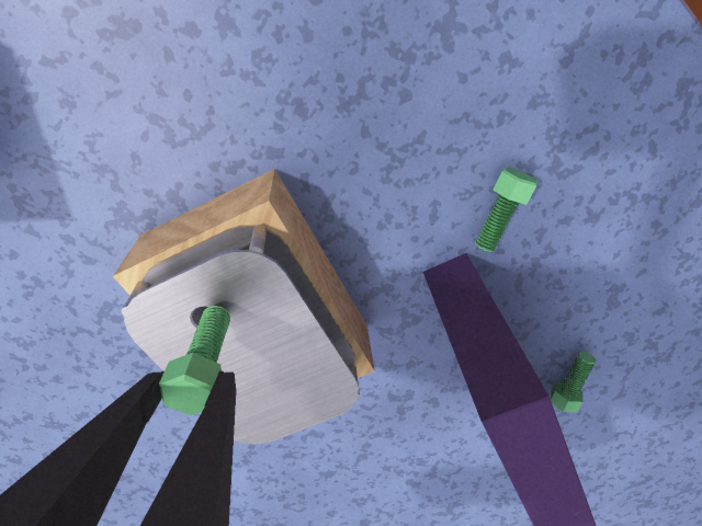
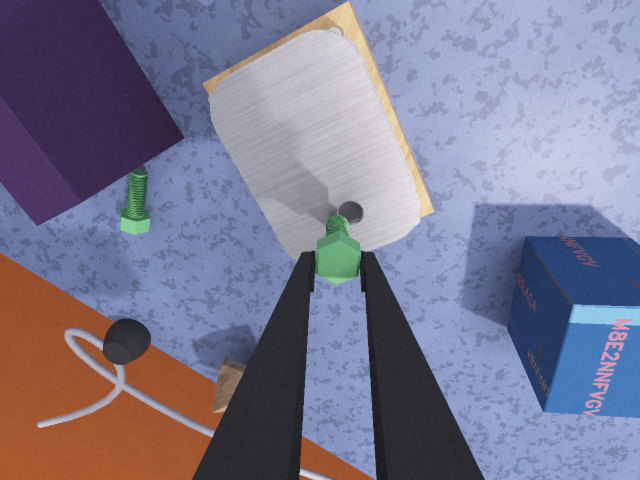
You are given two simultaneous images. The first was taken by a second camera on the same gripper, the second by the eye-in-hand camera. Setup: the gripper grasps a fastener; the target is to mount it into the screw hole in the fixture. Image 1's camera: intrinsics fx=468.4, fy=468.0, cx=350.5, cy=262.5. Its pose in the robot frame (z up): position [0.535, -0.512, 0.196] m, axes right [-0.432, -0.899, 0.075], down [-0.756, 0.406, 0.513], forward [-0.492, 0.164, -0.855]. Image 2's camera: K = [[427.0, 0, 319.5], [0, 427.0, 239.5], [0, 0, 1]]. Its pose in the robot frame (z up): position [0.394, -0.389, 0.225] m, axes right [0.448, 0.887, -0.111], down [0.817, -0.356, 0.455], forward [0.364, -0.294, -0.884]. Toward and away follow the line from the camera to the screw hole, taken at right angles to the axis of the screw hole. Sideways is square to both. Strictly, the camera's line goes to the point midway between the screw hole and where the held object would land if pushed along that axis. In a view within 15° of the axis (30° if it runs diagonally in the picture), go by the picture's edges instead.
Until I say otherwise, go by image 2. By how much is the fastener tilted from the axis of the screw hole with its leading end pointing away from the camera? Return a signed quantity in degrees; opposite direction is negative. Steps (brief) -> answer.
If it were straight, the fastener would be seen about 25° from end-on
It's seen about 22° from end-on
Its tail end leans 25 - 22 = 3° nearer to the camera, so its leading end points further from the camera
Final answer: 3
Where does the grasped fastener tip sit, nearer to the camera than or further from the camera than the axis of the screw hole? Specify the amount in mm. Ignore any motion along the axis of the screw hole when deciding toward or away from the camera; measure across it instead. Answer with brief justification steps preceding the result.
Image 2: leading end at [337, 225], screw hole at [350, 213]
Image 1: leading end at [217, 315], screw hole at [206, 318]
Let g be the gap along the axis, d the offset away from image 2's camera, and s the offset to the right in image 2
s ≈ -4.6 mm
In image 2 it looks 5.8 mm out along the axis: 0.4 g + 0.92 d + 0.03 s = 5.8
In image 1 it looks -2.0 mm out along the axis: 0.63 g - 0.75 d + 0.19 s = -2.0
Solving: g = 3.9 mm, d = 4.8 mm
Final answer: 4.8 mm further
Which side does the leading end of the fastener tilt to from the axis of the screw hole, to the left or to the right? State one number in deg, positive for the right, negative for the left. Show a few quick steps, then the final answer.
Leading end at [337, 225]
30 mm back along its center line: [337, 256]
If it were straight, that would be at [331, 259]
The difference has a component of 5.5 px to the right
At about 2.74 px/mm, that's 5.5 / 2.74 = 2.0 mm
Its tail end leans asin(2.0 / 30) = 4° that way, so its leading end points to the left
Final answer: -4
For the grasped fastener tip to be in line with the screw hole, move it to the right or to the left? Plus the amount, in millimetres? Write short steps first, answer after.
Leading end at [337, 225], screw hole at [350, 213]
Gap along the axis ≈ 3.9 mm
Pushed straight in, it lands at [338, 221]
Its miss has a component of 10.7 px to the left
Scale that way ≈ 2.31 px/mm
Offset = 10.7 / 2.31 = 4.6 mm
Final answer: 4.6 mm right
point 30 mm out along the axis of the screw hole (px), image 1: [188, 377]
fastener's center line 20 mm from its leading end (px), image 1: [202, 356]
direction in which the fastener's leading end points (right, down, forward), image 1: [0.00, -0.56, 0.83]
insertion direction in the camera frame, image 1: [-0.08, -0.51, 0.86]
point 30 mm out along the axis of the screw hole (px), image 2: [346, 245]
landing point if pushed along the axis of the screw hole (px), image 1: [218, 309]
